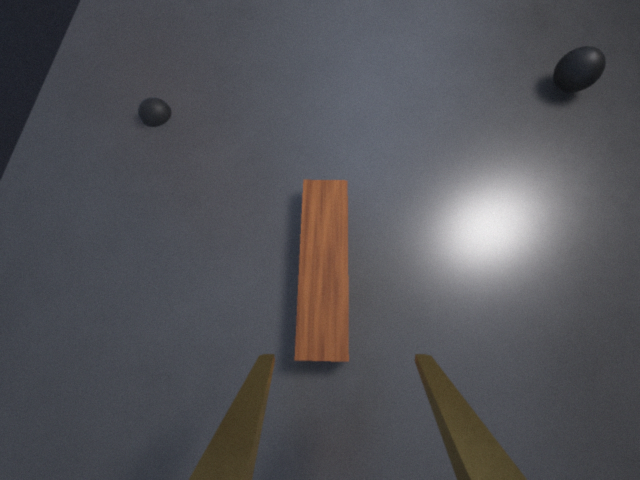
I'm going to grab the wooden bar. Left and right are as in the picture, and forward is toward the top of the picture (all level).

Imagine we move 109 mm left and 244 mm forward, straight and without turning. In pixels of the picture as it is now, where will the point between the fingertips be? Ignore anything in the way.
[194, 19]

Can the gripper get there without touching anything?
Yes

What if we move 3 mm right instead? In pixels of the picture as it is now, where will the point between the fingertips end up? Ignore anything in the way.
[350, 356]

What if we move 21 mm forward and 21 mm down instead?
[341, 319]

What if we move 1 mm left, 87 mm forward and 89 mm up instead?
[351, 75]

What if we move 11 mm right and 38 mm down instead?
[358, 356]

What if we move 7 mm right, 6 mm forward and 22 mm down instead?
[354, 344]
